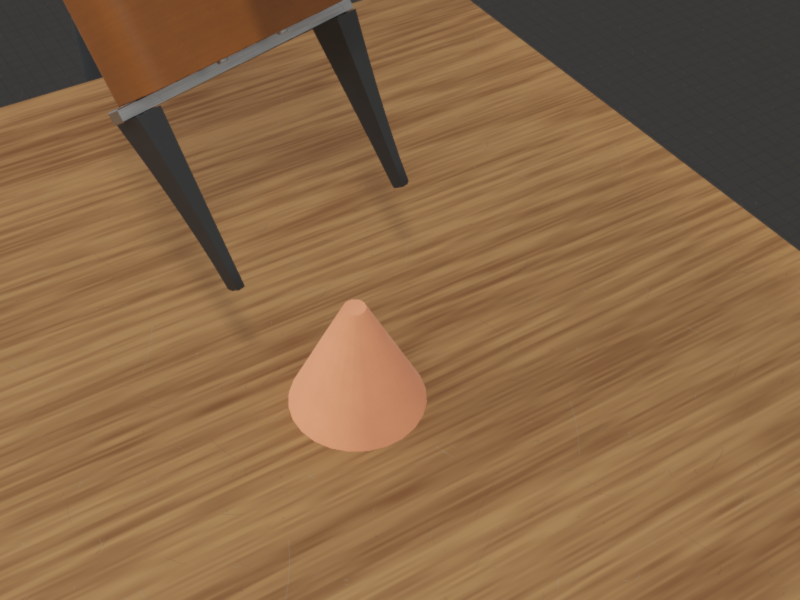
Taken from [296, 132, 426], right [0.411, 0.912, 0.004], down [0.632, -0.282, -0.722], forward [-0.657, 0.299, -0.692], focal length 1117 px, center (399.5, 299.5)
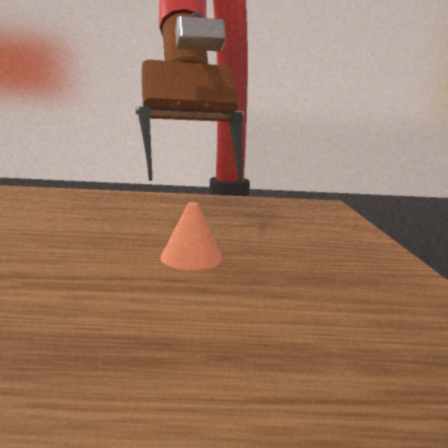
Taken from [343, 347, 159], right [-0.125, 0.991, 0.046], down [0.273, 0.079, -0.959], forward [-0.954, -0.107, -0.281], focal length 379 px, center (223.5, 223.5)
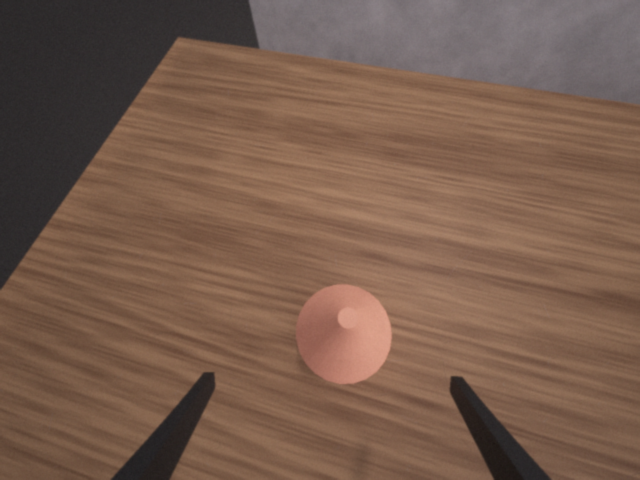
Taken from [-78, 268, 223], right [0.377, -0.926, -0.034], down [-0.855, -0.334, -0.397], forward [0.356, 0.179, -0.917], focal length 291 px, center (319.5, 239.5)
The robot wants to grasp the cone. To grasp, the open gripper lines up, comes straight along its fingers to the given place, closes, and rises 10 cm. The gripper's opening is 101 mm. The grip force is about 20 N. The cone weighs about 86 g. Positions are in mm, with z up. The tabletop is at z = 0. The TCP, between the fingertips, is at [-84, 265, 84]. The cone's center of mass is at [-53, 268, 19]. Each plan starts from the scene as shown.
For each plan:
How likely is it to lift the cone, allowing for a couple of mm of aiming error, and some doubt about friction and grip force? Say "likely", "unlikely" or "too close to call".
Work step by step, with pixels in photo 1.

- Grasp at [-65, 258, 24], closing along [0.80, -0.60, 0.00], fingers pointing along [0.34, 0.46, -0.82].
Open fingertips: [300, 432] and [353, 286]
Their height above the table: 24 mm
Way in: clear.
The fingers overlap it by 11 mm from their tips.
They meet a corner or a slope.
That's too steep for friction to hold.
Answer: unlikely

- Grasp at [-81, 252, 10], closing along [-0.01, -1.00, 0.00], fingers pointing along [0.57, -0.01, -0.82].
Open fingertips: [212, 385] and [397, 328]
Their height above the table: 10 mm
Way in: clear.
The fingers overlap it by 5 mm from their tips.
They only catch its edge, so the first finger pushes it aside.
Answer: unlikely
